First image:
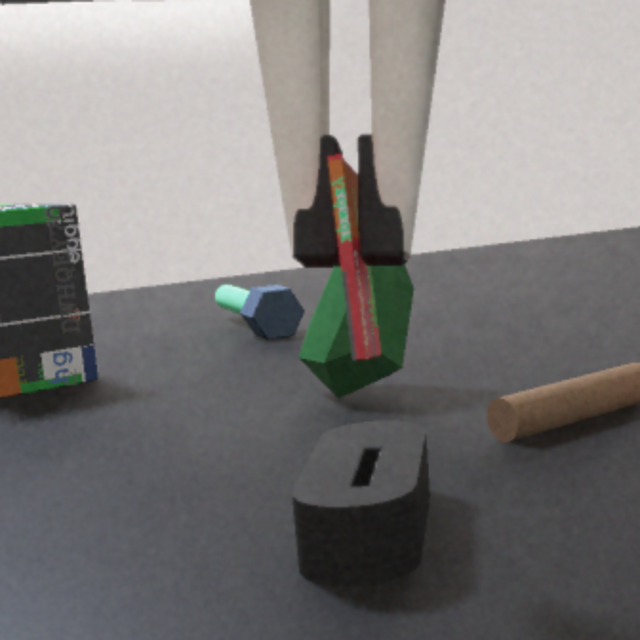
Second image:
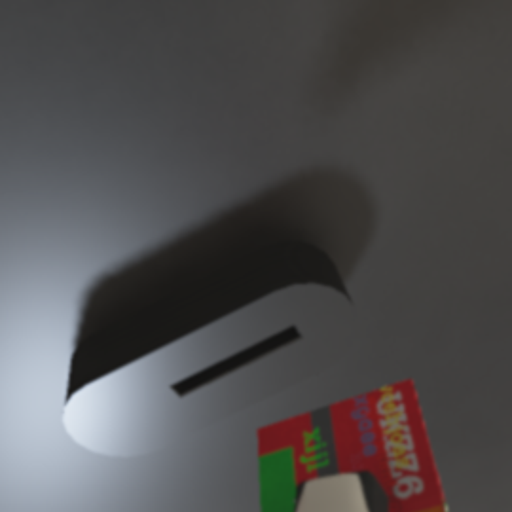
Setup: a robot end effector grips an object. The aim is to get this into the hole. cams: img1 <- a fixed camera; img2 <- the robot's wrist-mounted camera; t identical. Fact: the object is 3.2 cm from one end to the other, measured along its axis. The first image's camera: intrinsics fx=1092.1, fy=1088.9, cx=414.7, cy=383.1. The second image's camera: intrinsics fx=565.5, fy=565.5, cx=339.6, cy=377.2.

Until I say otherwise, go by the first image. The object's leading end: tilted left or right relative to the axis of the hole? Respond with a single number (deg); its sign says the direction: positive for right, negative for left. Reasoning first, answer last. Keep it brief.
Leading end at [367, 358]
30 mm back along its center line: [346, 178]
If it were straight, that would be at [354, 175]
The difference has a component of 8.0 px left
At about 6.13 px/mm, that's 8.0 / 6.13 = 1.3 mm
Its back end leans asin(1.3 / 30) = 2° that way, so its leading end points right
Answer: 2
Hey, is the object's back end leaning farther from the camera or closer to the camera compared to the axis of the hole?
farther
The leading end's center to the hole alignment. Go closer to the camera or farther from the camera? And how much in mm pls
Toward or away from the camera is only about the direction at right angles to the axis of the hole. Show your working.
The first image: leading end at [367, 358], hole at [366, 465]
The second image: leading end at [334, 407], hole at [236, 362]
Let g be the gap along the axis, d the offset away from the first image's camera, and s the offset to the right in the first image
s ≈ 1.7 mm
In the first image it looks 17.9 mm out along the axis: 0.96 g + 0.28 d = 17.9
In the second image it looks 12.7 mm across the axis (right is positive): -0.88 d - 0.47 s = 12.7
Solving: g = 23.1 mm, d = -15.3 mm
Answer: farther, 15.3 mm
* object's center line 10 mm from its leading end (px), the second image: [343, 466]
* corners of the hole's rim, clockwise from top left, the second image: [171, 386], [294, 326], [301, 337], [180, 396]
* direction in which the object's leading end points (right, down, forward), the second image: [-0.13, -0.77, 0.62]
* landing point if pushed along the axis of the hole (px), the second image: [302, 312]
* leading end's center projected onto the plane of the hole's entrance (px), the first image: [377, 489]
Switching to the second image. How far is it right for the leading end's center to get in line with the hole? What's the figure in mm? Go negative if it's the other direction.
-13.4
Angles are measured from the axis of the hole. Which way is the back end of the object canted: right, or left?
It's canted left.
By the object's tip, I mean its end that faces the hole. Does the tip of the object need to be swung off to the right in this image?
No.
